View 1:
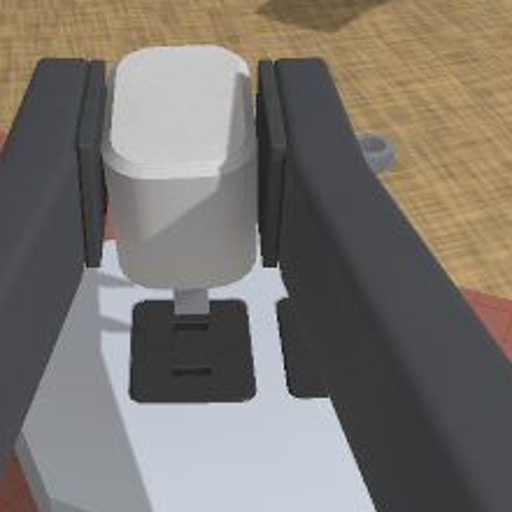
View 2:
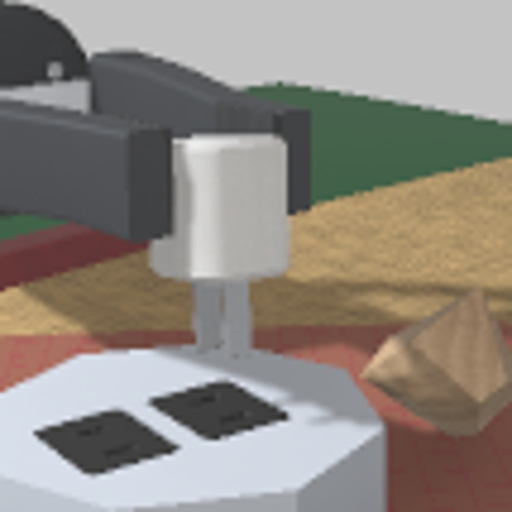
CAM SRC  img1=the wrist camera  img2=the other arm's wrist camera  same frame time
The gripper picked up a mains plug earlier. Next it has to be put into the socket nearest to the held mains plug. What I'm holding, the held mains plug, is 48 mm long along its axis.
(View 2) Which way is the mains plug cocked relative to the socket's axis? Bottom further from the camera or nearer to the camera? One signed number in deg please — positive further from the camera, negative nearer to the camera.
-9

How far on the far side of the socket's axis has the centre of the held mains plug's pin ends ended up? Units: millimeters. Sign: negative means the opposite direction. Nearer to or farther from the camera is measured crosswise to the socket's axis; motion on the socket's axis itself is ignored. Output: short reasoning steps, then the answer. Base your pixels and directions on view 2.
View 2: bottom at (223, 353), socket at (218, 408)
View 1: bottom at (192, 286), socket at (191, 347)
Let g be the gap along the axis, d the offset away from view 2's camera, and s the offset to the right in view 2
s ≈ 1.5 mm
In view 2 it looks 12.2 mm out along the axis: 0.92 g + 0.38 d = 12.2
In view 1 it looks 12.1 mm out along the axis: 0.68 g - 0.63 d + 0.36 s = 12.1
Solving: g = 14.4 mm, d = -2.8 mm
Final answer: -2.8

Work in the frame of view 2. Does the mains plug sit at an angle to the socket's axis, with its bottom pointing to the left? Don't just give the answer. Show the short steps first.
Bottom at (223, 353)
30 mm back along its center line: (217, 219)
If it were straight, that would be at (222, 223)
The difference has a component of 4.7 px to the left
At about 4.57 px/mm, that's 4.7 / 4.57 = 1.0 mm
Its back end leans asin(1.0 / 30) = 2° that way, so its bottom points to the right
Final answer: no
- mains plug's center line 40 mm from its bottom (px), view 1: (180, 136)
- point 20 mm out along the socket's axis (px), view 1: (191, 275)
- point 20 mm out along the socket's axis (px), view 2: (216, 325)
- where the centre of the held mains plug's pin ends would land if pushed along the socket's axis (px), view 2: (225, 413)
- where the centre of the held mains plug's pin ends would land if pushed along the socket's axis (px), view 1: (191, 336)
